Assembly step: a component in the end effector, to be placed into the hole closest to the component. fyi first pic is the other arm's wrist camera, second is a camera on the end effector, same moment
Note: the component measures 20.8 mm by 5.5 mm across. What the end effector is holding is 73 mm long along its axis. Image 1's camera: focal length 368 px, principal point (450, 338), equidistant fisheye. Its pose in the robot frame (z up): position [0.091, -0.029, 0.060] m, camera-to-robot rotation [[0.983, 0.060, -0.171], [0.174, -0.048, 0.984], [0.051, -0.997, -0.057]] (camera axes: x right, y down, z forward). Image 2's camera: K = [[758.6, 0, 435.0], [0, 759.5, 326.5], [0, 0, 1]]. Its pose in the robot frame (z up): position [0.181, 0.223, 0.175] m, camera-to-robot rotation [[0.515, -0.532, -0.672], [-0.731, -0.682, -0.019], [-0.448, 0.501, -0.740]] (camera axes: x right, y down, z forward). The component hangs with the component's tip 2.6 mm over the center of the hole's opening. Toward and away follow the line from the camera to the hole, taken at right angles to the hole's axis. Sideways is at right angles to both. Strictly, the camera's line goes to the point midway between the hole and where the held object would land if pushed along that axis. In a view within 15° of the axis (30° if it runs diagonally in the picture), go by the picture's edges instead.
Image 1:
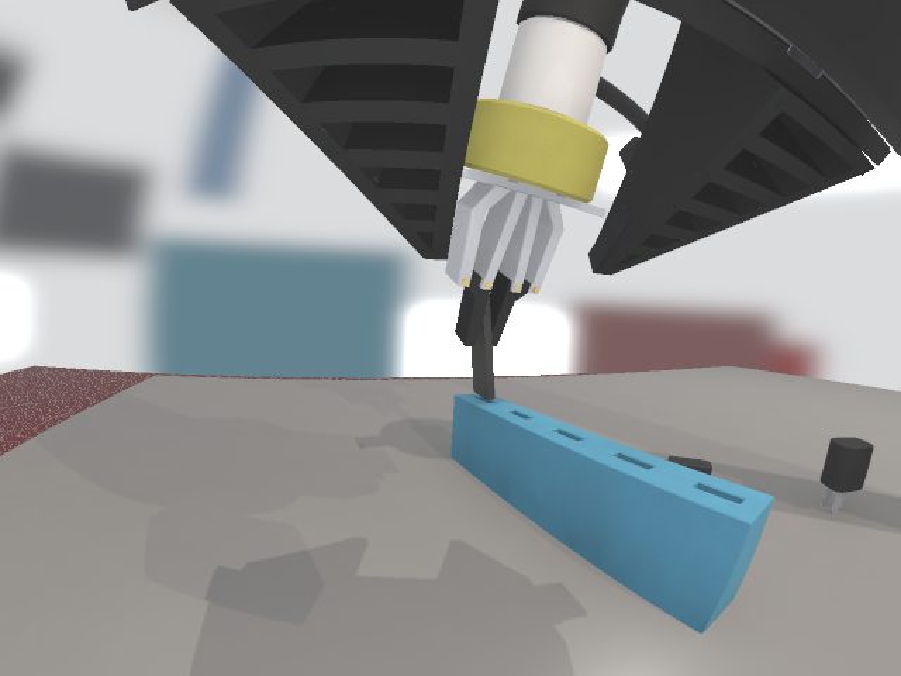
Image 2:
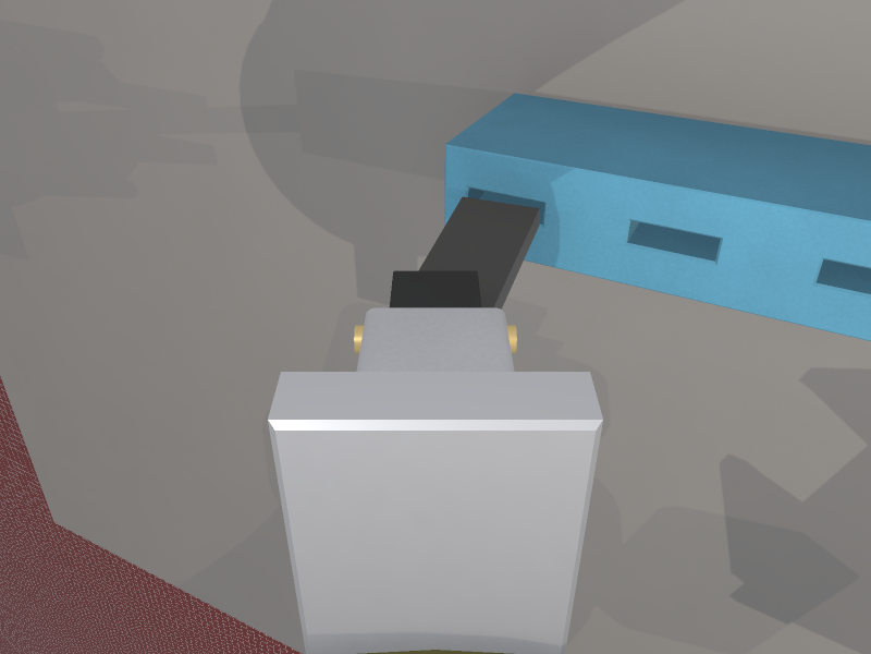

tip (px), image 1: (483, 395)
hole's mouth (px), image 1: (483, 398)
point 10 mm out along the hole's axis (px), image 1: (484, 385)
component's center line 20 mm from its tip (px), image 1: (482, 368)
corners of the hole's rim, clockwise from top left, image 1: (472, 396), (479, 395), (495, 401), (487, 402)
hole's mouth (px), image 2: (504, 206)
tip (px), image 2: (500, 210)
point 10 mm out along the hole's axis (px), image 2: (489, 221)
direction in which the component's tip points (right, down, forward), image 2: [0.35, -0.67, 0.65]
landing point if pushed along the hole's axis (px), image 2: (504, 206)
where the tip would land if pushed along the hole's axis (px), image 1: (483, 398)
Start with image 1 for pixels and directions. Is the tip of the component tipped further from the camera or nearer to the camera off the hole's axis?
further
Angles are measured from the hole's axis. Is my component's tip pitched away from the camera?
Yes.
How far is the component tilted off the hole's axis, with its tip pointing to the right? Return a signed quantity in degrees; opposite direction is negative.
6.4
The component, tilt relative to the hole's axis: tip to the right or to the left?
right
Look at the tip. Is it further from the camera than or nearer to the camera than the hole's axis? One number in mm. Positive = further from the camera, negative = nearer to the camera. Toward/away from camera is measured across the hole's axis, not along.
-0.1
